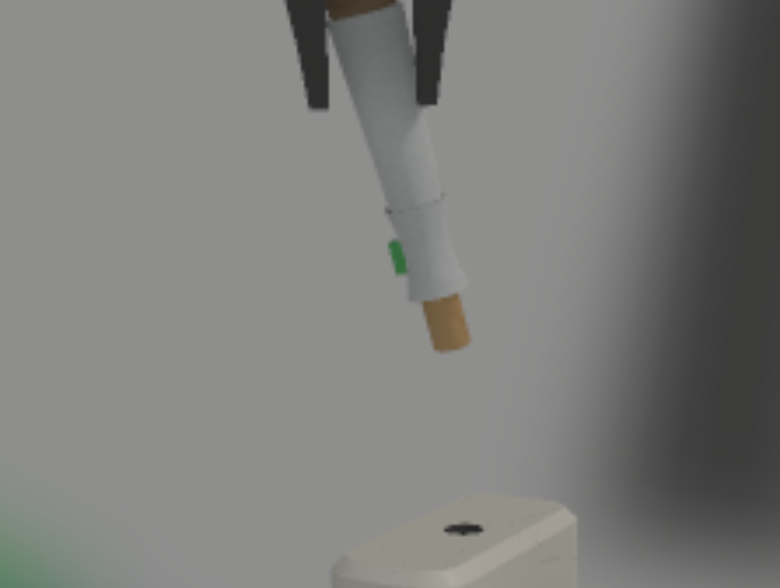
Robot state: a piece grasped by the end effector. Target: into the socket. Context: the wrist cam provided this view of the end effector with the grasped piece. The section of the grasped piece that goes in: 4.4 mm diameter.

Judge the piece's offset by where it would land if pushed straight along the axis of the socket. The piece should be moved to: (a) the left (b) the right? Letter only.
b
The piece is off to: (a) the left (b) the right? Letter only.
a
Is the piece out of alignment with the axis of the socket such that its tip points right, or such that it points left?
Right
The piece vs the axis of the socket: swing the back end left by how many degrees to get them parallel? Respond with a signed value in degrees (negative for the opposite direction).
-13
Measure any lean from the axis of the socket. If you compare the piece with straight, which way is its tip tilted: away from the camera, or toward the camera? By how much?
Away from the camera, 7 degrees
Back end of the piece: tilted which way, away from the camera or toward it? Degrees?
Toward the camera, 7°
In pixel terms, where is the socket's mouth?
(464, 529)
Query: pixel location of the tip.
(452, 345)
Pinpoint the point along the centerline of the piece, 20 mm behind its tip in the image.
(408, 179)
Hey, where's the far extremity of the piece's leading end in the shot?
(452, 340)
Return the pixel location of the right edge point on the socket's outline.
(484, 529)
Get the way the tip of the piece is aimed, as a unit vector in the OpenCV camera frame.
[0.25, 0.94, 0.22]
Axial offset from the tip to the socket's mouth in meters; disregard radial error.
0.020 m
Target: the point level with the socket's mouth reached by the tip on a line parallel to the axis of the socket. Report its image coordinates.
(455, 520)
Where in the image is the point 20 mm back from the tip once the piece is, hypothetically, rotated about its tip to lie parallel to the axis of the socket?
(449, 171)
